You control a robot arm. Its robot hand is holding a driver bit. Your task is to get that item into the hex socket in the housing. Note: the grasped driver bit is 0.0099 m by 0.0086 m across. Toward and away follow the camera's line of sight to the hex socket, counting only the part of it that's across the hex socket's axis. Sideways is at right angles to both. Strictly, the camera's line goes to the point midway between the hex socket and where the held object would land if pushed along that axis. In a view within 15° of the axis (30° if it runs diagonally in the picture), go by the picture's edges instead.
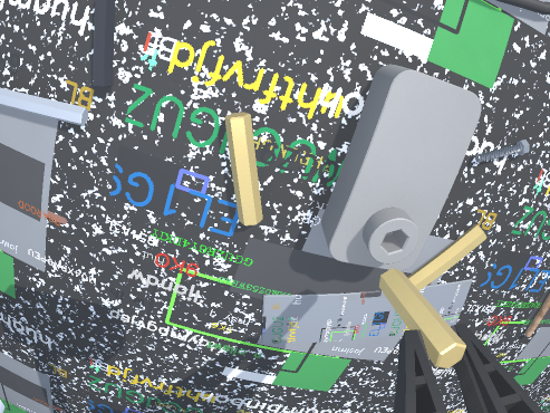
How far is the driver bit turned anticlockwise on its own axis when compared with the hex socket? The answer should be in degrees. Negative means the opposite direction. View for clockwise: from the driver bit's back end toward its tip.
16

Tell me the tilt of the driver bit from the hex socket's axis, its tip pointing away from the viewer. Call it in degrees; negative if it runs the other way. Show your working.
If it were straight, the driver bit would be seen about 43° from end-on
It's seen about 40° from end-on
Its back end leans 43 - 40 = 3° toward the viewer, so its tip points away from the viewer
=> 3

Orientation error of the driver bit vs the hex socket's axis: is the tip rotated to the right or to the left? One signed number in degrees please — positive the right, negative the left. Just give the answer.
-7

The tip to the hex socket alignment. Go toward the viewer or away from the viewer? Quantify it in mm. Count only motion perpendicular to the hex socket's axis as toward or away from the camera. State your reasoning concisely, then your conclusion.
Tip at [390, 278], hex socket at [394, 242]
Gap along the axis ≈ 7.6 mm
Pushed straight in, it lands at [384, 266]
Its miss has a component of 16.3 px away from the viewer
Scale that way ≈ 2.01 px/mm
Offset = 16.3 / 2.01 = 8.1 mm
=> Toward, 8.1 mm
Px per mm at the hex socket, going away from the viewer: 2.1
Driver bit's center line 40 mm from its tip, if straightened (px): [429, 359]
